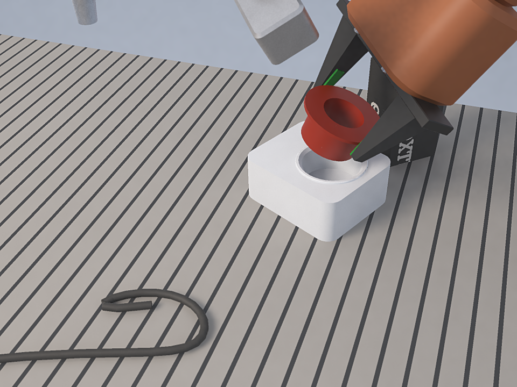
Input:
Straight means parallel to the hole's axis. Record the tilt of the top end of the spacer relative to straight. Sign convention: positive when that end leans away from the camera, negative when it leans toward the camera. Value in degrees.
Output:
-5°
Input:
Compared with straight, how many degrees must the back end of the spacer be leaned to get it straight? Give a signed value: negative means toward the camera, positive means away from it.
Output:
+5°
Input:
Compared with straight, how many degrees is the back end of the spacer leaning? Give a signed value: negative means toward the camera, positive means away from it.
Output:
-5°
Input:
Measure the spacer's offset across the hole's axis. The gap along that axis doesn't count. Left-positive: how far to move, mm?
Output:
-2.5 mm
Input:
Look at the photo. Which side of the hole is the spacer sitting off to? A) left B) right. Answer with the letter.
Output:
A
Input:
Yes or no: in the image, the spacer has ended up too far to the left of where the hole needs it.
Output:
Yes
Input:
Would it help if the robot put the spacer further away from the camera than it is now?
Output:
No
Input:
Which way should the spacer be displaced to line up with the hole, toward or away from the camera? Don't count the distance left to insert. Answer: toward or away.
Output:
toward
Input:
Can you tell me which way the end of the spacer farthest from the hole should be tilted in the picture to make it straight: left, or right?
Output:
Left
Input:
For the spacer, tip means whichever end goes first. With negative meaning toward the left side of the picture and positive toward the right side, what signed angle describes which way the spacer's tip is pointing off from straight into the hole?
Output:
-21°
